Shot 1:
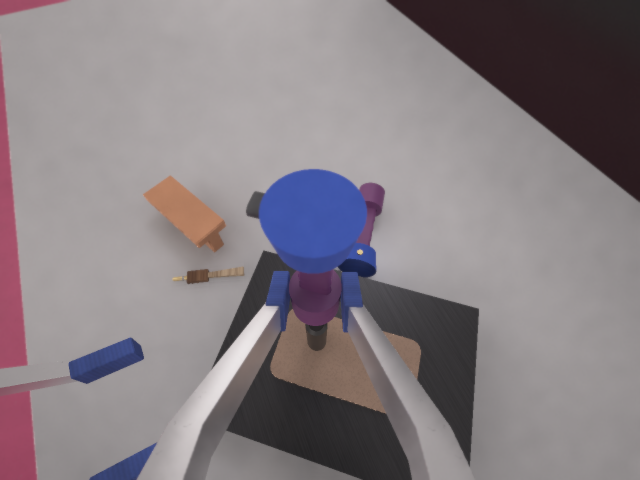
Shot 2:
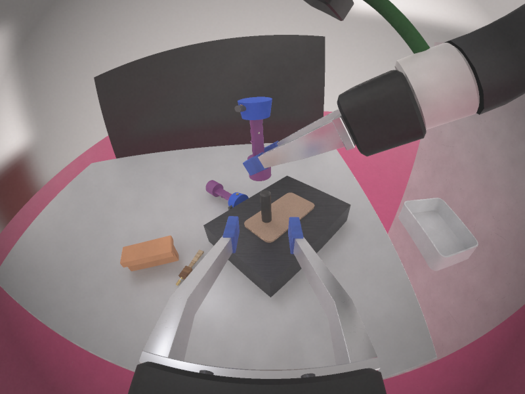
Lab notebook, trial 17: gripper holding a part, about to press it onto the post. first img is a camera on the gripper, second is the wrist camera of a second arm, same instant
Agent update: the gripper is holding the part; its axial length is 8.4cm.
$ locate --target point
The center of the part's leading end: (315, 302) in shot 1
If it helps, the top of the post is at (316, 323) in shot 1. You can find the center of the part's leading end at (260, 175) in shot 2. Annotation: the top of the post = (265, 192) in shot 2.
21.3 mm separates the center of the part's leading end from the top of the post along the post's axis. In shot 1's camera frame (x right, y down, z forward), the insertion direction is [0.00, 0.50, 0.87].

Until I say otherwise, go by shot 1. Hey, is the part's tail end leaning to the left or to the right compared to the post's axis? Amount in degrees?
0°
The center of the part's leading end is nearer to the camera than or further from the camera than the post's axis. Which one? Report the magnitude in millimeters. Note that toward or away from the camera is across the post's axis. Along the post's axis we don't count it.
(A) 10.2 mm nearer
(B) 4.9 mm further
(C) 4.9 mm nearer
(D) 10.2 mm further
B
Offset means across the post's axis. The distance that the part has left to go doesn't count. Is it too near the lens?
No
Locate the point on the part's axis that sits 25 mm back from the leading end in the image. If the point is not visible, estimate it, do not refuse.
(315, 284)
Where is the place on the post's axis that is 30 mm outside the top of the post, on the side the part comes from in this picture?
(315, 306)
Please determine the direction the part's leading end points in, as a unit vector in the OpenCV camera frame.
[0.00, 0.50, 0.87]
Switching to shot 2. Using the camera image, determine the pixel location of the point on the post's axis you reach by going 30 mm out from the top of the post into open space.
(263, 169)
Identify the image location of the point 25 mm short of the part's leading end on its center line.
(258, 155)
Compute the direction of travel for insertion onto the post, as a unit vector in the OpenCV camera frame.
[0.05, 0.81, 0.59]
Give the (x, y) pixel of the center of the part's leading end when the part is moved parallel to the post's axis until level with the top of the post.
(261, 191)
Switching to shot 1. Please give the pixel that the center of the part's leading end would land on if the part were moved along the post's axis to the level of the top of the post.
(316, 315)
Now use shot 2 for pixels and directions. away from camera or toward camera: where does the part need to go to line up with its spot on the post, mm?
toward camera, 2.4 mm
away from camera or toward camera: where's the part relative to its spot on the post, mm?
away from camera, 2.4 mm
